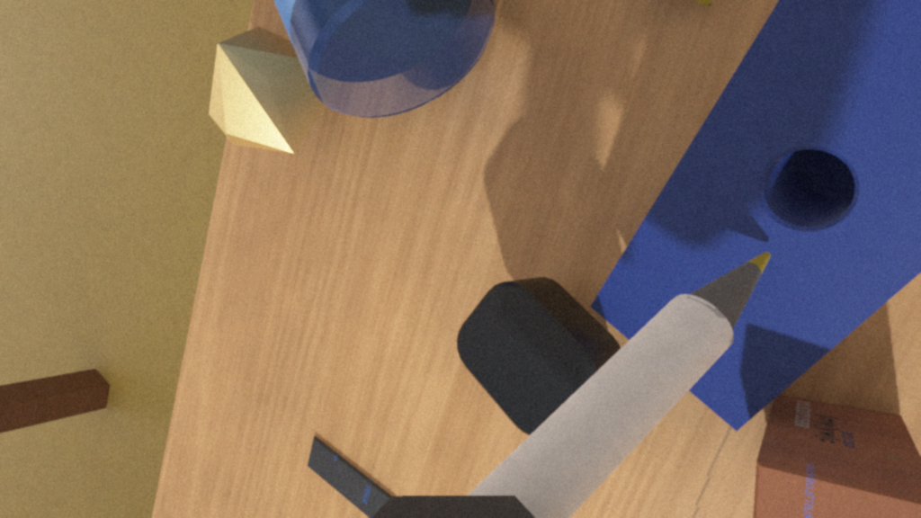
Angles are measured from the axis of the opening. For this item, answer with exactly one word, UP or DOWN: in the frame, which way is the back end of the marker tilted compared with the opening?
DOWN
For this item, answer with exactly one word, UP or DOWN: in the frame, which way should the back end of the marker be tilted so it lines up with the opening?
UP
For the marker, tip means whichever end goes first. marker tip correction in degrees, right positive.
-7.5
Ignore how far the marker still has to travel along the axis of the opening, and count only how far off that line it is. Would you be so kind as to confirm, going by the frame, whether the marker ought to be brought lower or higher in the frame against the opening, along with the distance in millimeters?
Higher, 13.1 mm
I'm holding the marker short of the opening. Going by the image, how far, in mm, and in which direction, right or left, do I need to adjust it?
2.4 mm, right
